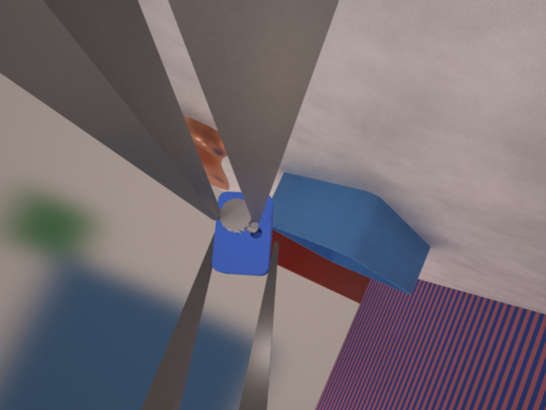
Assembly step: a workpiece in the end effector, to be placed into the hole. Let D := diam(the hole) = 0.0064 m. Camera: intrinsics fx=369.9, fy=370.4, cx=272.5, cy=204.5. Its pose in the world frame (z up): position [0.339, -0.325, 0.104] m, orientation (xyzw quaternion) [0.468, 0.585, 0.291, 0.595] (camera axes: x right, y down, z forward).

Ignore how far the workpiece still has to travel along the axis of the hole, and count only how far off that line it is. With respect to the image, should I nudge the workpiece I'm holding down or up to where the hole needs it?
down

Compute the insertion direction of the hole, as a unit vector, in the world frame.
[0.99, -0.10, 0.07]

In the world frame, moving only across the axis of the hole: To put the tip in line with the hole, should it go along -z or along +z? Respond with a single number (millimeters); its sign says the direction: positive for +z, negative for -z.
1

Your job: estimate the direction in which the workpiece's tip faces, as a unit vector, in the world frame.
[1.00, 0.04, 0.01]
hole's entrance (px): (256, 232)
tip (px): (253, 227)
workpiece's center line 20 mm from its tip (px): (242, 219)
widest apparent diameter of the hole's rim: 12 px
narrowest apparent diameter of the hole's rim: 12 px
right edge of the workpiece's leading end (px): (258, 226)
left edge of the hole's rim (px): (250, 232)
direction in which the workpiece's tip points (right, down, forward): [0.18, 0.22, 0.96]
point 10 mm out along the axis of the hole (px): (254, 229)

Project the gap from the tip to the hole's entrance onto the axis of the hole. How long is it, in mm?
Can't tell exactly from nearly end-on: about 0 to 20 mm. A look from the side would settle it.
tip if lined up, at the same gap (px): (254, 228)
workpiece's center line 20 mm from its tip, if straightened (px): (249, 219)
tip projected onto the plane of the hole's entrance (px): (254, 230)
